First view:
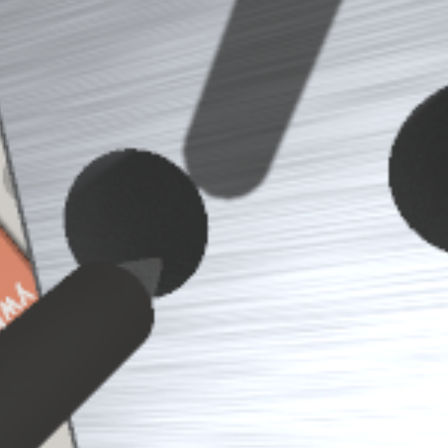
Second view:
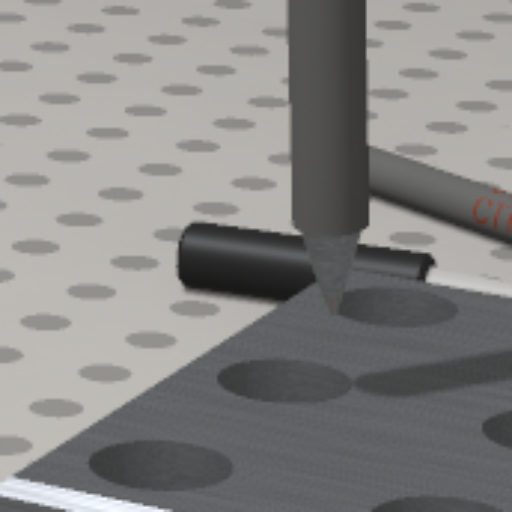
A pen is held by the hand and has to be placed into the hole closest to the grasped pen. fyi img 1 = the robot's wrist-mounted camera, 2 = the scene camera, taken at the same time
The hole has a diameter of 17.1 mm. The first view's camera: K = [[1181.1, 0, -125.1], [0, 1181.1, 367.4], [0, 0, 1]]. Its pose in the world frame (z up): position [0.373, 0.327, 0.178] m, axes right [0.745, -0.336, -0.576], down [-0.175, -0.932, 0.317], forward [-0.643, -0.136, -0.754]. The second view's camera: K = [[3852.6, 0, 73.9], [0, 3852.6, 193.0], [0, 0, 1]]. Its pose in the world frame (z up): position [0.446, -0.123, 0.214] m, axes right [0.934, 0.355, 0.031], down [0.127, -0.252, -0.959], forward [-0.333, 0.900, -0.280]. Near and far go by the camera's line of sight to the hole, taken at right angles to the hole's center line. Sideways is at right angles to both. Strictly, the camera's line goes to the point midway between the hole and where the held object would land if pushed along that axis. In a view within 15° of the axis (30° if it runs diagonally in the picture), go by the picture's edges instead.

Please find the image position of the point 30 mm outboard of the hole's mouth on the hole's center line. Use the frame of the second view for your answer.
[296, 149]
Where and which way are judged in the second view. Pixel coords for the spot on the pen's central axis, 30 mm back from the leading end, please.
[328, 83]
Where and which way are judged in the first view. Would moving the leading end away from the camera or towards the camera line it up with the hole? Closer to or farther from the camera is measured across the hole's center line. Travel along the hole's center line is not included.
Away
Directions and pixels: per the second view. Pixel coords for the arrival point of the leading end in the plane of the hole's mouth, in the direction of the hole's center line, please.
[328, 396]
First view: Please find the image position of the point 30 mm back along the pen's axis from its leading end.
[13, 392]
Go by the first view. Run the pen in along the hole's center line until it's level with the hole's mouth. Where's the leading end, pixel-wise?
[197, 237]
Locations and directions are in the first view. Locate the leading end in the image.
[157, 262]
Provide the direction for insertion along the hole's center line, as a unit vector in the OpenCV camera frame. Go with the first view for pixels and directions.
[0.58, -0.32, 0.75]
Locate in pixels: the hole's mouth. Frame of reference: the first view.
[133, 225]
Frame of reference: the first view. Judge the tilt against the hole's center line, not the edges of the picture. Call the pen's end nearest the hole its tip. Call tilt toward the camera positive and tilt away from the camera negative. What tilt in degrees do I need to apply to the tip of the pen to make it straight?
-4°
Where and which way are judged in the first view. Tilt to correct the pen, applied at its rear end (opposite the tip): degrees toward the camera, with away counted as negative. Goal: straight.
4°
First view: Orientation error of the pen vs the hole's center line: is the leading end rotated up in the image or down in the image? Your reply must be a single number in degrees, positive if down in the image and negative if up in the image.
-5
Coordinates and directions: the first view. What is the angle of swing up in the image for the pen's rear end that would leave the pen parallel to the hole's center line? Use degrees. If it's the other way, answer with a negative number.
5
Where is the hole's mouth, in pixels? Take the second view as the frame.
[284, 381]
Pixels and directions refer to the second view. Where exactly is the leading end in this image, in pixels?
[333, 313]
